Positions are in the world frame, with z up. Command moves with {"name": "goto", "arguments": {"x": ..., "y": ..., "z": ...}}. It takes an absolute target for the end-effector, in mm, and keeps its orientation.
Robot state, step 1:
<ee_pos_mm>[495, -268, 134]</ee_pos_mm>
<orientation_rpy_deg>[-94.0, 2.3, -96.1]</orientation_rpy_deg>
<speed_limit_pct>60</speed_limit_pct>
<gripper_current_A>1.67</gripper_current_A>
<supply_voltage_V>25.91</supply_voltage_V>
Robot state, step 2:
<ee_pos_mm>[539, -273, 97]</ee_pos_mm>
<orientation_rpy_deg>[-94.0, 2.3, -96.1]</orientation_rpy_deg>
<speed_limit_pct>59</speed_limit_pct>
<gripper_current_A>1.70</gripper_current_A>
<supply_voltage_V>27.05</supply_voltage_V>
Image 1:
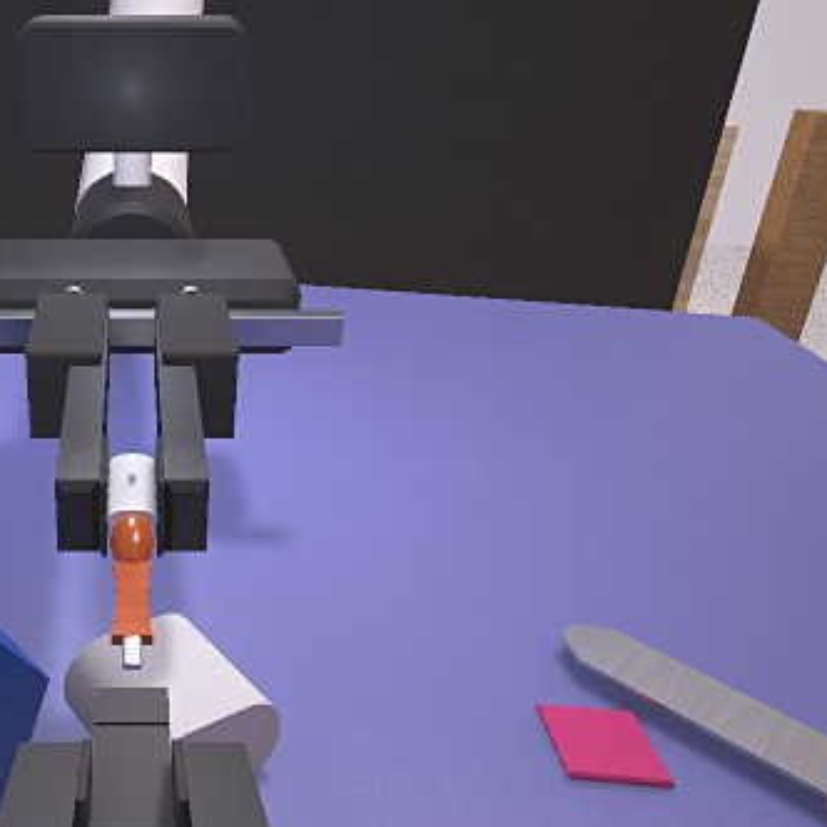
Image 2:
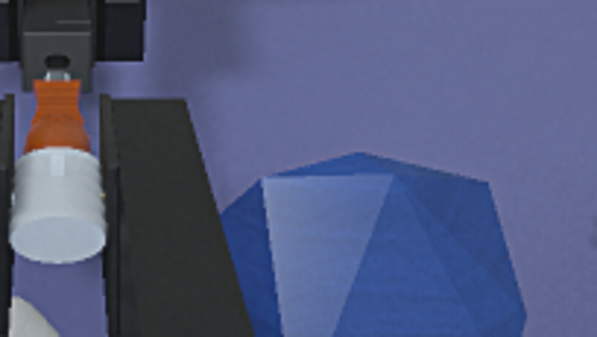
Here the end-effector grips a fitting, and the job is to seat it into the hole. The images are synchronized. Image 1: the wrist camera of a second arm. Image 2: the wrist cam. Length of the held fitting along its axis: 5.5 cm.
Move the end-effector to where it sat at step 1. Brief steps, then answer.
Now at [539, -273, 97]
Move by [-44, 5, 37]
x: 539 - 44 = 495
y: -273 + 5 = -268
z: 97 + 37 = 134
Answer: {"name": "goto", "arguments": {"x": 495, "y": -268, "z": 134}}
